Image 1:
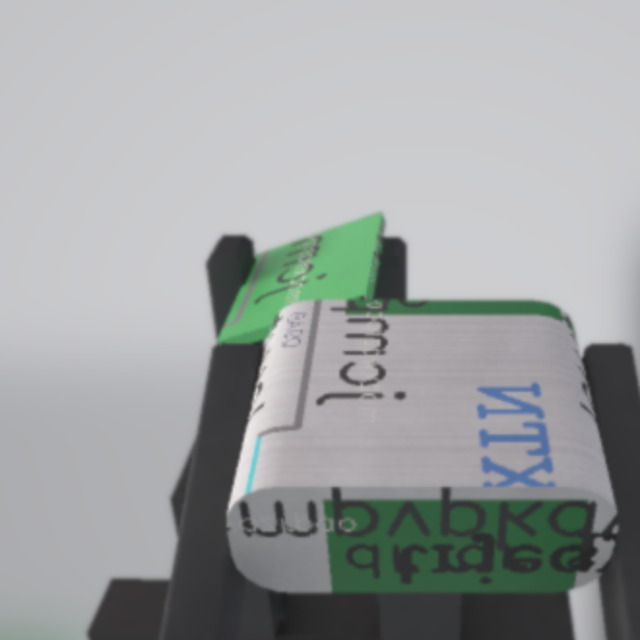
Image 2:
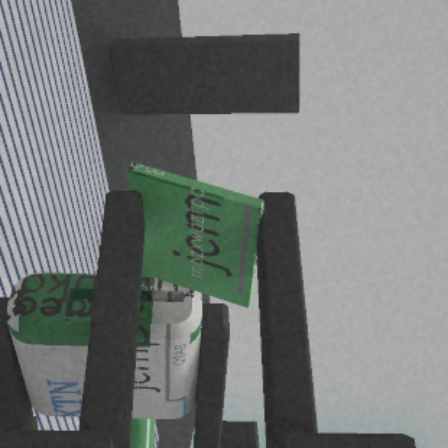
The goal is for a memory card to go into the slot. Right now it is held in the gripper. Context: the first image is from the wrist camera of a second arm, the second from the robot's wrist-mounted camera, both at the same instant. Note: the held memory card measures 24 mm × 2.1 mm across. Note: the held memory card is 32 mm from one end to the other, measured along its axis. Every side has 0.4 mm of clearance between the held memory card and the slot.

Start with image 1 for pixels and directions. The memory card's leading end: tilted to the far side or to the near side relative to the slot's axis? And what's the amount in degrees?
Near side, 5.4 deg

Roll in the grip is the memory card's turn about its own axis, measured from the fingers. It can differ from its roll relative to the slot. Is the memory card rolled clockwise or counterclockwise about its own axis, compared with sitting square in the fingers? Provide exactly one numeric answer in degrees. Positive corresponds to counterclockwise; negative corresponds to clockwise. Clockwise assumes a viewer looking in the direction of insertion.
-20.4

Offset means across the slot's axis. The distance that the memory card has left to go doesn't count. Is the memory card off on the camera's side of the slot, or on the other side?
the other side

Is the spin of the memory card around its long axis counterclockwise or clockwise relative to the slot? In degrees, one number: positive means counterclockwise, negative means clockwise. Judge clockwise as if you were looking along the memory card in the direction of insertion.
-20.4
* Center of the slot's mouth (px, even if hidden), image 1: (390, 336)
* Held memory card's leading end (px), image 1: (292, 323)
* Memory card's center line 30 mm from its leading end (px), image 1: (319, 242)
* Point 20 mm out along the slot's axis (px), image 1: (393, 263)
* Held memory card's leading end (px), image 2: (194, 286)
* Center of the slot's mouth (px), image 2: (126, 295)
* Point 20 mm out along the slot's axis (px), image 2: (122, 231)
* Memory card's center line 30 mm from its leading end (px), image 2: (194, 191)
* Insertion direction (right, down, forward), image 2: [-0.04, 0.67, 0.74]
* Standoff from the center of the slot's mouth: 6.5 mm
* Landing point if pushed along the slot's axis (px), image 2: (193, 305)
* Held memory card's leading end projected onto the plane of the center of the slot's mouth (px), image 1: (287, 349)

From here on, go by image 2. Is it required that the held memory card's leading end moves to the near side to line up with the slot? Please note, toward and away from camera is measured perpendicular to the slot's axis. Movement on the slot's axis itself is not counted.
No

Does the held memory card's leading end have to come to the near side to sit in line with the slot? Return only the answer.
No

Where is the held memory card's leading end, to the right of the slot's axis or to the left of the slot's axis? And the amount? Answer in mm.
Right, 14.4 mm
